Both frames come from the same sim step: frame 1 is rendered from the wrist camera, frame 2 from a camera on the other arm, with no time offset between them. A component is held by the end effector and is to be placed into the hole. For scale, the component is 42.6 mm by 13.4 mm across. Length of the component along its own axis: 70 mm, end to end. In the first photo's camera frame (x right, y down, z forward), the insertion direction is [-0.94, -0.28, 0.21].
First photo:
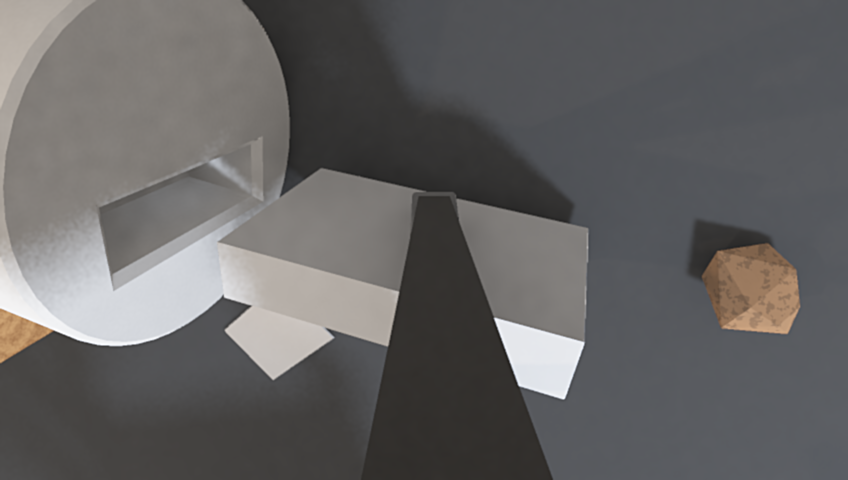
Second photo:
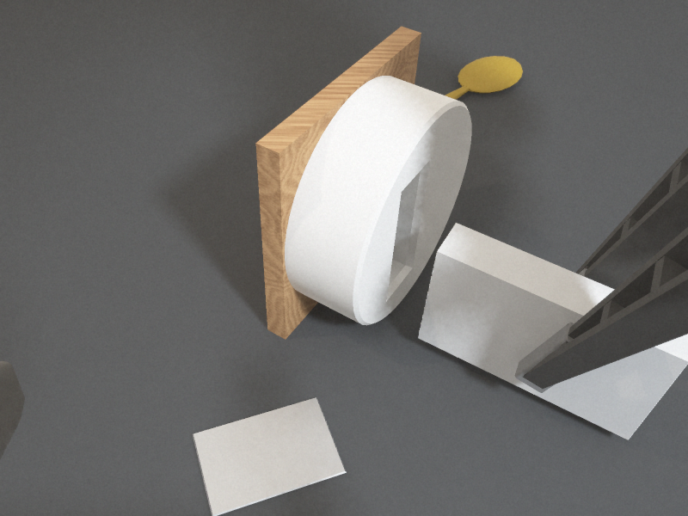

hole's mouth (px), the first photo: (198, 202)
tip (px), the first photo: (278, 224)
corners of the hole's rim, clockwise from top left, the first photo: (107, 210), (257, 146), (258, 197), (120, 277)
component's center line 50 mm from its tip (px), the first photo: (483, 277)
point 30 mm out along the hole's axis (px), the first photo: (319, 240)
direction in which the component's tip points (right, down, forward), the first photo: [-0.95, -0.23, 0.21]
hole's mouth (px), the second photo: (407, 234)
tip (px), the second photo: (435, 283)
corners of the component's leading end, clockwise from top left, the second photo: (455, 222), (434, 310), (417, 337), (436, 251)
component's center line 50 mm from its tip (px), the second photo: (591, 354)
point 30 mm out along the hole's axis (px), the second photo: (495, 273)
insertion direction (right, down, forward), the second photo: [-0.85, -0.41, 0.34]
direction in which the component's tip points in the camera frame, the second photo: [-0.87, -0.40, 0.30]
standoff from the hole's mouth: 14.1 mm
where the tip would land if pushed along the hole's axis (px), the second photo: (396, 264)
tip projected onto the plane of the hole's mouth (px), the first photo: (227, 208)
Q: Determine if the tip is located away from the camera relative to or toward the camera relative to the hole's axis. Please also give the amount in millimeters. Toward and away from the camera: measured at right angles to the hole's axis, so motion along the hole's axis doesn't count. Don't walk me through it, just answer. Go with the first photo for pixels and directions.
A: away, 10.8 mm
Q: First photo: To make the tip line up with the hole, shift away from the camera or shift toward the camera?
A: toward
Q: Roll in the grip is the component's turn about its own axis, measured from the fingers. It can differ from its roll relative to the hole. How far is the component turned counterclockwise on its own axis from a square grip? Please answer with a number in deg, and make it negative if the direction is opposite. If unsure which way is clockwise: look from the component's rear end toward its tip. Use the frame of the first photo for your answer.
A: -0.9
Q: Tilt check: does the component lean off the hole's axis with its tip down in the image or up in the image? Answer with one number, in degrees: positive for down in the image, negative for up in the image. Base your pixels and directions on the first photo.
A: +2.6
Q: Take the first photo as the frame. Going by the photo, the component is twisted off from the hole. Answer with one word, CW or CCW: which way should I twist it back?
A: CW
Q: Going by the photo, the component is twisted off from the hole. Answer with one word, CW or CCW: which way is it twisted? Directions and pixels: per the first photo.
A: CCW
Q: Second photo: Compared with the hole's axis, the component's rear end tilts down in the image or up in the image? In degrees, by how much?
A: up, 0.7 degrees
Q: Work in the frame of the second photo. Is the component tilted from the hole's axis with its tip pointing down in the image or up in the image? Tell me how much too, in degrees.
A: down, 0.7 degrees
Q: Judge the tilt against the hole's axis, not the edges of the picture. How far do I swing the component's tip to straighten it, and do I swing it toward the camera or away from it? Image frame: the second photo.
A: 2.5°, away from the camera
